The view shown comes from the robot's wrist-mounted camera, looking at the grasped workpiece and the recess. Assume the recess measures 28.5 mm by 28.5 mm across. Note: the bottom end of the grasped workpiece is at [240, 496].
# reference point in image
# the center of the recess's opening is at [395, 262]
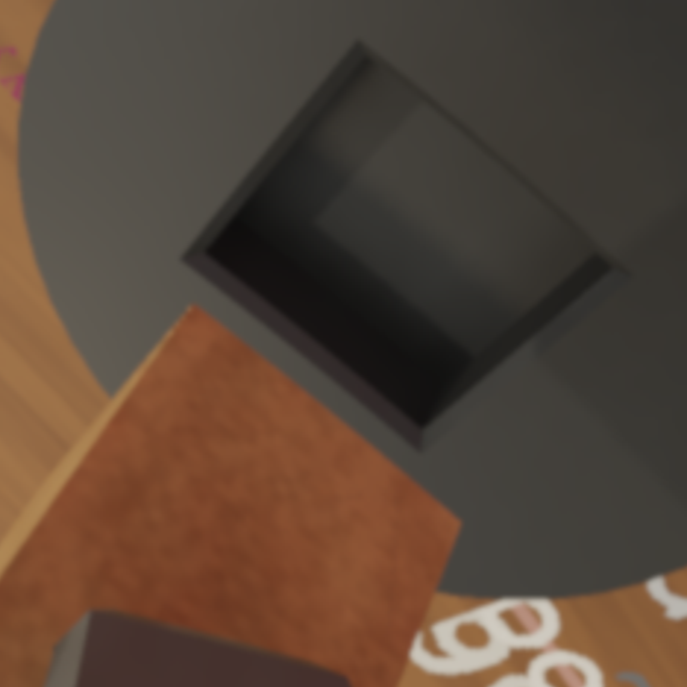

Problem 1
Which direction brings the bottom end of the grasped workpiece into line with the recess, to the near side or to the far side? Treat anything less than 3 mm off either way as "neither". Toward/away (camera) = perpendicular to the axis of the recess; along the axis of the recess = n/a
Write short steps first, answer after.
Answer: Tip at [240, 496], recess at [395, 262]
Gap along the axis ≈ 32.3 mm
Pushed straight in, it lands at [357, 297]
Its miss has a component of 48.9 px to the far side
Scale that way ≈ 8.68 px/mm
Offset = 48.9 / 8.68 = 5.6 mm
Final answer: Near side
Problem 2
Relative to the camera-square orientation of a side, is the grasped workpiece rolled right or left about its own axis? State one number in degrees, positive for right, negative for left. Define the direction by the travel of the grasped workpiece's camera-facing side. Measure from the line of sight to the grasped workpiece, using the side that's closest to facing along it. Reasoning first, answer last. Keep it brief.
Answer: Across its tip, its midline runs from [113, 398] to [361, 594]
Square to the camera, that would run from [100, 419] to [379, 577]
So it's rolled about 13° right
Final answer: 13
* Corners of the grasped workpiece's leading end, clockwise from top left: [193, 302], [461, 522], [276, 655], [45, 479]
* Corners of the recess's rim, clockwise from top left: [362, 60], [611, 275], [419, 438], [197, 259]
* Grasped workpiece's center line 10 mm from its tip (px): [192, 581]
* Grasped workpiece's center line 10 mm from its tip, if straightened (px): [192, 579]
